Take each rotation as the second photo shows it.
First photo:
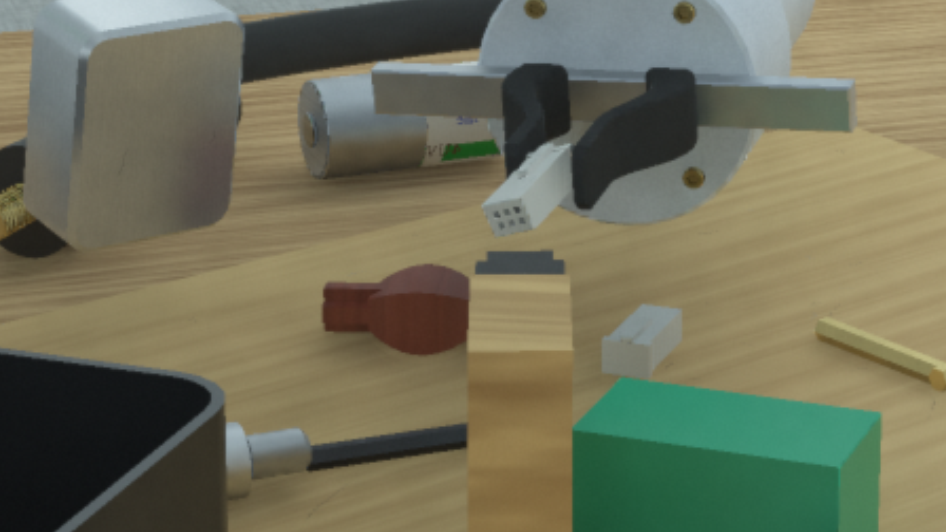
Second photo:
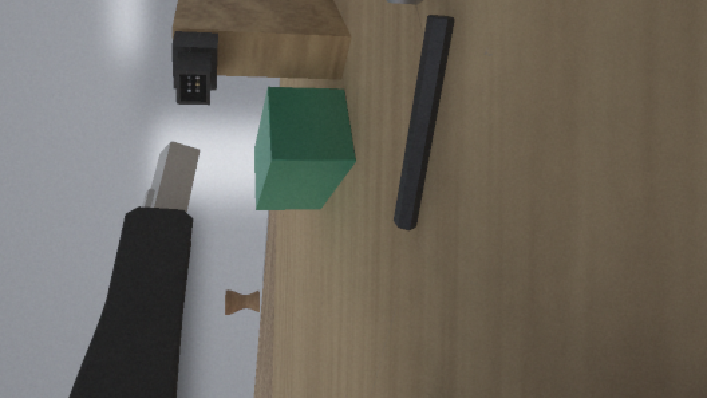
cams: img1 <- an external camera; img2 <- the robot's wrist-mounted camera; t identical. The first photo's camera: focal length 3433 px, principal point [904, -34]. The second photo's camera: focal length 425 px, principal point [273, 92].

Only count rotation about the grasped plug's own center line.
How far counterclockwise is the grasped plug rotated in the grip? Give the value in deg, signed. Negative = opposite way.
-19

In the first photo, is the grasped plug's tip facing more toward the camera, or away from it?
Toward

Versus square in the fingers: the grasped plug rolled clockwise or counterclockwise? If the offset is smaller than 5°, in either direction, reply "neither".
Clockwise
